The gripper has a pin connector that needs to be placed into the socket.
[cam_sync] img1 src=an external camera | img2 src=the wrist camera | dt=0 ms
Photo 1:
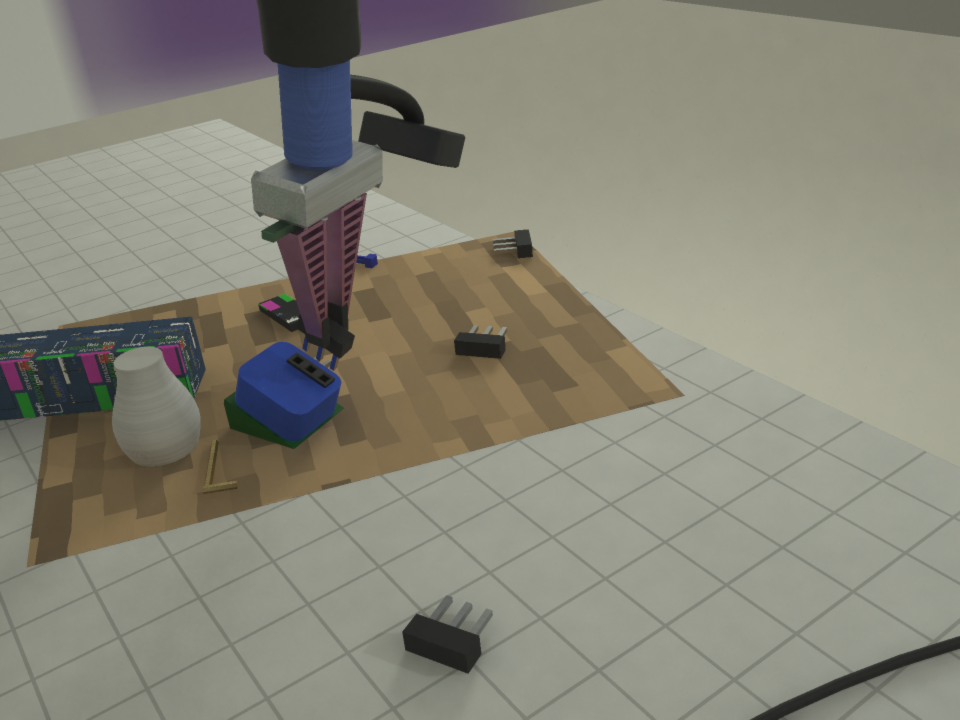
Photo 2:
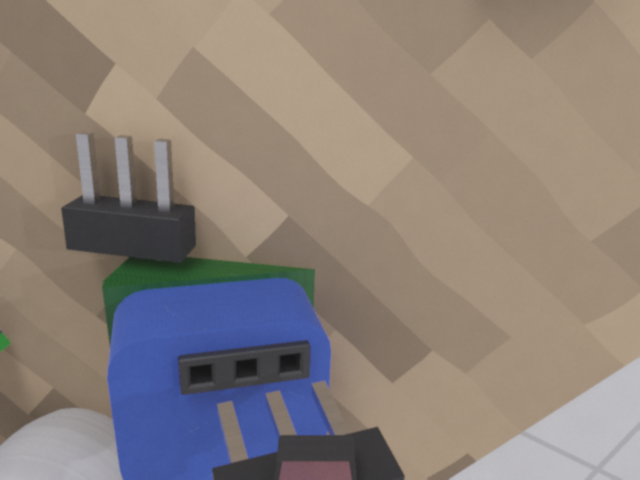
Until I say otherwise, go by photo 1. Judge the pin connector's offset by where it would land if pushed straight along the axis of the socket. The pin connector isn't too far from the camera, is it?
No, it isn't.
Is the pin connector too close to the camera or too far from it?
Too close
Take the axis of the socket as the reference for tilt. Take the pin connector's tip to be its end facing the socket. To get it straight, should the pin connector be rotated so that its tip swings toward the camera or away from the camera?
Toward the camera
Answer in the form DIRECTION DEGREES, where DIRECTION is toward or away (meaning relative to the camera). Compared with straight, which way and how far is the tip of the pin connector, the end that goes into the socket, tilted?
away 7
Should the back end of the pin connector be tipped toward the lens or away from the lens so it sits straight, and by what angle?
Away from the lens, 7°
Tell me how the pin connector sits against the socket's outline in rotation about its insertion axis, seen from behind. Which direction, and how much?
Counterclockwise, 2 degrees
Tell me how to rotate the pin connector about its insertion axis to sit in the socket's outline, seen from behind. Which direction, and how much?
Clockwise, 2 degrees
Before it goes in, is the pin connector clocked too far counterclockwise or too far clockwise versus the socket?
counterclockwise
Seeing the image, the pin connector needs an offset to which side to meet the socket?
The left
